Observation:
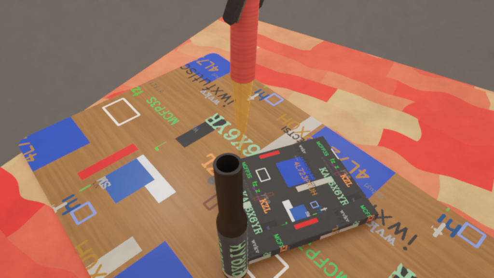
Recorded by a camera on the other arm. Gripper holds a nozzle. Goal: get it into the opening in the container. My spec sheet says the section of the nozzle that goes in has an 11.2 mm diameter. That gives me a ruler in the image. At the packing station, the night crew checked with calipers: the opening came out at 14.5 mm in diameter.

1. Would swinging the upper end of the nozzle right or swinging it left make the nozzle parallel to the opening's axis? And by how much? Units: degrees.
3 deg left
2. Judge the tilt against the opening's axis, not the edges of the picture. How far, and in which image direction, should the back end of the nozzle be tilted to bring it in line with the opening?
3° to the left
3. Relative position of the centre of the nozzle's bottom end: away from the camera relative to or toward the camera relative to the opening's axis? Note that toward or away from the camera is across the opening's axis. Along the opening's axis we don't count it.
Away
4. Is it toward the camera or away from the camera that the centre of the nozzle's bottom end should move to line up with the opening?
Toward
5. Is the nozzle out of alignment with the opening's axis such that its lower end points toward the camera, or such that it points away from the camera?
Toward
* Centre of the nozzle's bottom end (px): (240, 154)
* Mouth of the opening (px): (227, 163)
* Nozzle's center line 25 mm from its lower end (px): (241, 122)
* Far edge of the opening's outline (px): (227, 154)
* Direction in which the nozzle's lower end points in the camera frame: [-0.03, 0.77, 0.64]
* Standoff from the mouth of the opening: 3.4 mm
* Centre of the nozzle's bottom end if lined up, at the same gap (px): (227, 160)
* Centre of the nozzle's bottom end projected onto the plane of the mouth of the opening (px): (240, 158)
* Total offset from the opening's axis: 9.3 mm
